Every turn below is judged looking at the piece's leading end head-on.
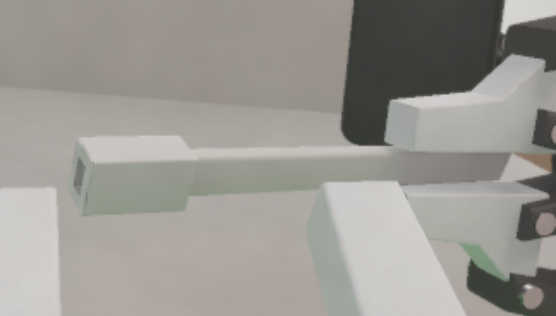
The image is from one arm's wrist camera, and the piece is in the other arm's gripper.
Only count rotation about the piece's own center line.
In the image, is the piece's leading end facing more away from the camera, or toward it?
Toward
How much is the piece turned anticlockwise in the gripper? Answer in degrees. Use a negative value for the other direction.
-17
